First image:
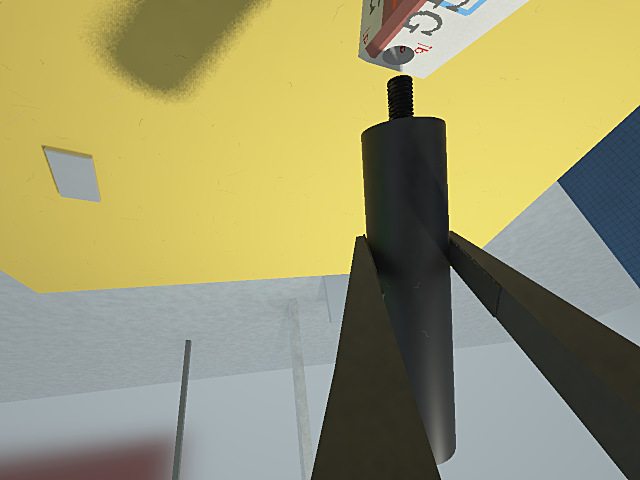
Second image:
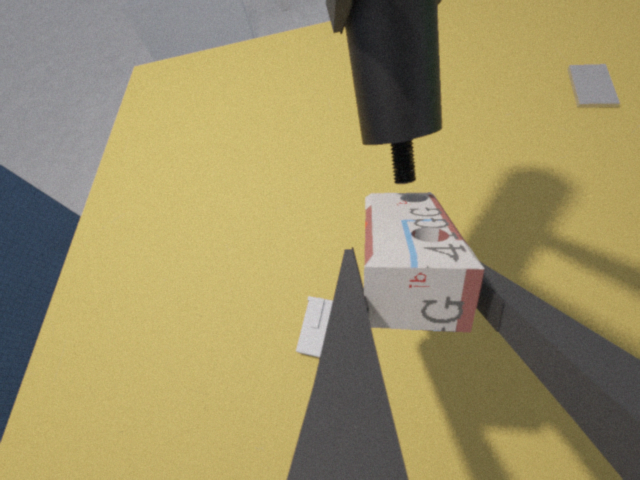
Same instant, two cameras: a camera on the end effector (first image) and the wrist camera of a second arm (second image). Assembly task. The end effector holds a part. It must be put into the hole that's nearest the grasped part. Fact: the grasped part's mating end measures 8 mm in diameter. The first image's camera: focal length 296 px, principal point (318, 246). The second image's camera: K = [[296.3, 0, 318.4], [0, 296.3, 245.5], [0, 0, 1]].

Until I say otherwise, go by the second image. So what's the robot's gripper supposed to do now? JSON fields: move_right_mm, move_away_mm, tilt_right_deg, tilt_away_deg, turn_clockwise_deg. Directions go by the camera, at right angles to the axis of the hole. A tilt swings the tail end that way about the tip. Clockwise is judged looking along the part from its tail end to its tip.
{"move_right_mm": 3.3, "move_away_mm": -2.4, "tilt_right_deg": 8, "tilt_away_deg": 2, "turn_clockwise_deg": 0}
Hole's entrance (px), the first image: (398, 55)
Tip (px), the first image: (399, 80)
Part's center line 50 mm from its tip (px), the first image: (406, 239)
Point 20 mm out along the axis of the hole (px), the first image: (392, 122)
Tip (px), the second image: (405, 181)
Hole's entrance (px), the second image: (413, 198)
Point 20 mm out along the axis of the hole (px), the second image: (418, 138)
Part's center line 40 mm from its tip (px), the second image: (392, 51)
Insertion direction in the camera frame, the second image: [0.07, 0.89, 0.44]
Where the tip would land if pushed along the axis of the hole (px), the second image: (404, 196)
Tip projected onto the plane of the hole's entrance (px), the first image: (401, 63)
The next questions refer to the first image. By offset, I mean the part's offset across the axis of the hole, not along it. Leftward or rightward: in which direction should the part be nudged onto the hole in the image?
Leftward
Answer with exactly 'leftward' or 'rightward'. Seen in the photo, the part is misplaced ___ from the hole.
rightward
